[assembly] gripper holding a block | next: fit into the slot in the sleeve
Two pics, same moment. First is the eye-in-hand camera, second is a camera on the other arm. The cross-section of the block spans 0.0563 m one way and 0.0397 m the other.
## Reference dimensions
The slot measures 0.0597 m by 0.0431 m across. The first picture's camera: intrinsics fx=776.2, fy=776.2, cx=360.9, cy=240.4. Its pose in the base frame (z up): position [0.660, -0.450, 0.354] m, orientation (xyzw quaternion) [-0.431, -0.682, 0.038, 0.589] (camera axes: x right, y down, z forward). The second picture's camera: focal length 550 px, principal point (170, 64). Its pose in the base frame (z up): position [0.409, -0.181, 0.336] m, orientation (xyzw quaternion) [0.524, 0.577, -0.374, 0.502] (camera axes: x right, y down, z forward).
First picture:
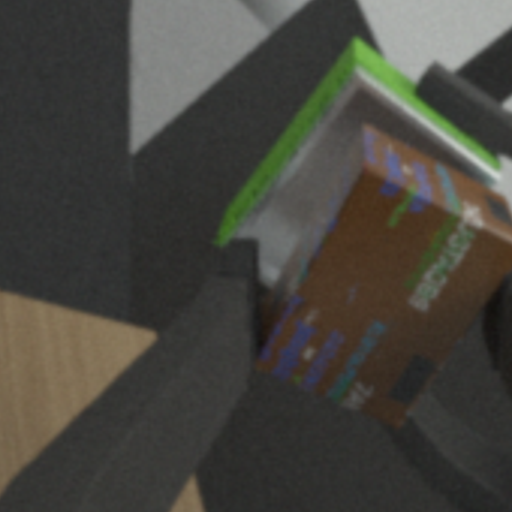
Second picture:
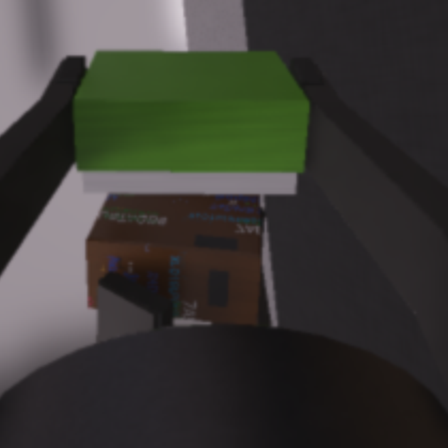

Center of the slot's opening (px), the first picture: (356, 217)
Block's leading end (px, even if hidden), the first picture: (379, 251)
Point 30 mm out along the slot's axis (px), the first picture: (357, 269)
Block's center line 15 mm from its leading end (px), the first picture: (381, 280)
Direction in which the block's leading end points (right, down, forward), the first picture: [-0.01, -0.44, 0.90]
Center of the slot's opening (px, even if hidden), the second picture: (186, 158)
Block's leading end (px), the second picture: (179, 212)
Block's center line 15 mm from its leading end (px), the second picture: (178, 249)
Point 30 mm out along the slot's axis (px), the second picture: (185, 232)
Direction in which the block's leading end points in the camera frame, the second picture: [0.01, -0.95, -0.30]
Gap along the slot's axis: 0.0183 m
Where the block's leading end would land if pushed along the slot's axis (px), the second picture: (180, 165)
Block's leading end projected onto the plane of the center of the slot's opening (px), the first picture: (377, 221)
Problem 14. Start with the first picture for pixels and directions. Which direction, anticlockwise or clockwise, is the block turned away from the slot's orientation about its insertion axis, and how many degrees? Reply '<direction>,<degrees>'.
anticlockwise,9
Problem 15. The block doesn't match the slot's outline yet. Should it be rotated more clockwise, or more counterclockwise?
It should be rotated more clockwise.
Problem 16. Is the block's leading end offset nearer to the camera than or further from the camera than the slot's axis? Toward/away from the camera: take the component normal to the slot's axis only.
Further
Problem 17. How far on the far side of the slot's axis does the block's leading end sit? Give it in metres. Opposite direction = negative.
0.0016
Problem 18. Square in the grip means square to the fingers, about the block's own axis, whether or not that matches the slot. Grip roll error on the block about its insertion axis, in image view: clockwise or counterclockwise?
clockwise
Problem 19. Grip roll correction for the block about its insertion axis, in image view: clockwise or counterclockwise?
counterclockwise
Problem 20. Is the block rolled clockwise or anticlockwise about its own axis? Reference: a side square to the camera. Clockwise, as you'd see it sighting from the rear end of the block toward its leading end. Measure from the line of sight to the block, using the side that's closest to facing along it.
Clockwise
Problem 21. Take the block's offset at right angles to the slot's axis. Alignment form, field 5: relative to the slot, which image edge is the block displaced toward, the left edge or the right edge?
Right edge
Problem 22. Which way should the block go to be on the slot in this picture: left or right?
left
